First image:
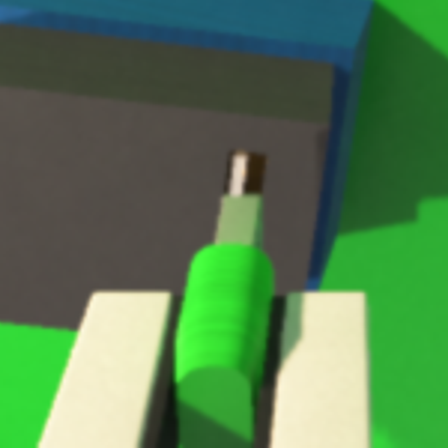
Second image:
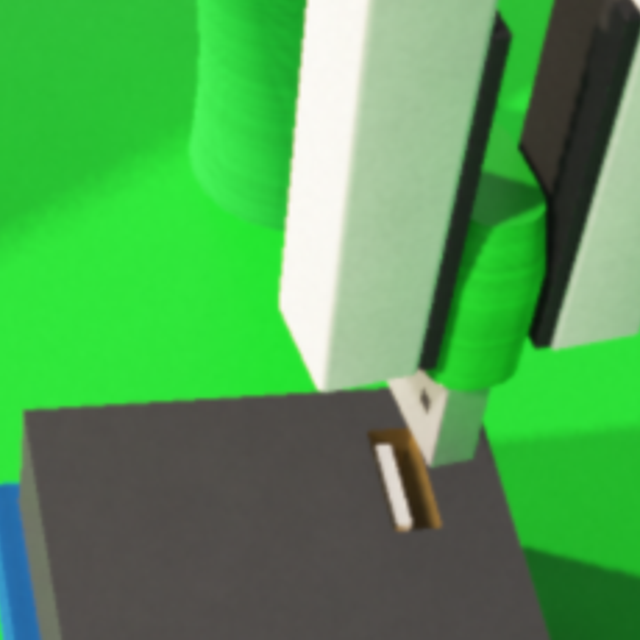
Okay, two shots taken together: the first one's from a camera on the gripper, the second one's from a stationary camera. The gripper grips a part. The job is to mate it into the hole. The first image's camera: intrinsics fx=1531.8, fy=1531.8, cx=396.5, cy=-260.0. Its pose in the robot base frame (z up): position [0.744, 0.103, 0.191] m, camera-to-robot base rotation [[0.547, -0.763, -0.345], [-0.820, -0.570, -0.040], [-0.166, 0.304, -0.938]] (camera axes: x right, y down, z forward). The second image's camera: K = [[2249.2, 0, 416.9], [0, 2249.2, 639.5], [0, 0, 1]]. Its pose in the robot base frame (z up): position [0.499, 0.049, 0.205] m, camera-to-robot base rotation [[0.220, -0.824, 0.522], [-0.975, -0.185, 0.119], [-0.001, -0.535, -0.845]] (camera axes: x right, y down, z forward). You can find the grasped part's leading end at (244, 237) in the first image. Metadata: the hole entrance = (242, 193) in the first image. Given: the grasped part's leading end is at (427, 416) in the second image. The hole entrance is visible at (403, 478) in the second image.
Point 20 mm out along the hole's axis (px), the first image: (227, 301)
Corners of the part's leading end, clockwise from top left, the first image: (223, 193), (261, 193), (264, 279), (226, 279)
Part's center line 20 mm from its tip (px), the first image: (226, 349)
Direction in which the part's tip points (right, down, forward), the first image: [0.00, -0.30, 0.95]
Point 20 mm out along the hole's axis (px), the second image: (441, 339)
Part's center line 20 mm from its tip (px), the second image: (463, 262)
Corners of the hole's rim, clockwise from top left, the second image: (366, 430), (414, 427), (442, 527), (393, 531)
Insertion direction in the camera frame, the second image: [-0.17, 0.56, 0.81]
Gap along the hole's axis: 9 mm
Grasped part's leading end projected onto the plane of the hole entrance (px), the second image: (411, 475)
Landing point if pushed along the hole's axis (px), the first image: (249, 192)
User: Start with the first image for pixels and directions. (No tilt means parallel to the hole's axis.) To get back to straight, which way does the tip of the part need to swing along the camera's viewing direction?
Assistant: Toward the camera
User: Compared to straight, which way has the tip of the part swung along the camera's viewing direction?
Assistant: Away from the camera
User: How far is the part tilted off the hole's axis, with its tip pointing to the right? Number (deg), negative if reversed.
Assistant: 0.8
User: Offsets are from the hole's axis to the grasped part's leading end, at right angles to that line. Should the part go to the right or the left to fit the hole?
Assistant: It should go to the left.
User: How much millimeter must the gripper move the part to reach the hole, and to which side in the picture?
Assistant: 1 mm to the left
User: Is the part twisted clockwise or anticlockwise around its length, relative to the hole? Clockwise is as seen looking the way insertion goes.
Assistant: Anticlockwise
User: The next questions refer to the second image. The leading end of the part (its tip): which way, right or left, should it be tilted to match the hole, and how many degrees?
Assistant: Left, 1.6°
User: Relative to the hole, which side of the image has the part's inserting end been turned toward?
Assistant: Right
